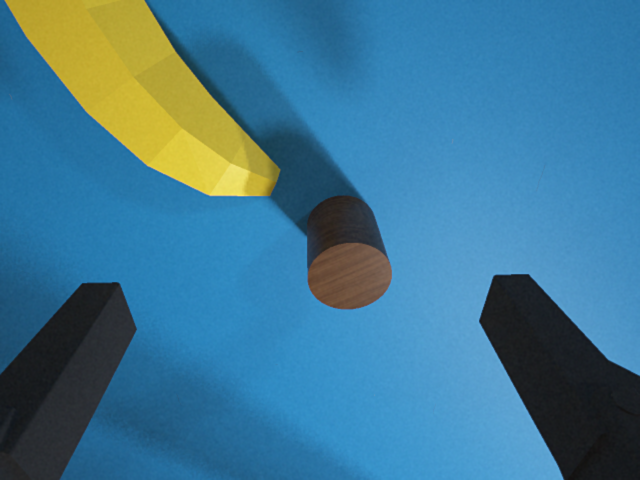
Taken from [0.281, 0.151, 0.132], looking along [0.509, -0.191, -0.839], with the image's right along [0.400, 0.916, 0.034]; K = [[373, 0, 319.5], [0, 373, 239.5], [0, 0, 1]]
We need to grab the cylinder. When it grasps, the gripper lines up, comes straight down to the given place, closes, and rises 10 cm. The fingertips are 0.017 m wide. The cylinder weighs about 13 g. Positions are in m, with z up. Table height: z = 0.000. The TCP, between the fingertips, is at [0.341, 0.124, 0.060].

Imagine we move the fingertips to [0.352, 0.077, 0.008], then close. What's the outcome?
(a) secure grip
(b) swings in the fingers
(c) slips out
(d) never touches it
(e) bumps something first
e
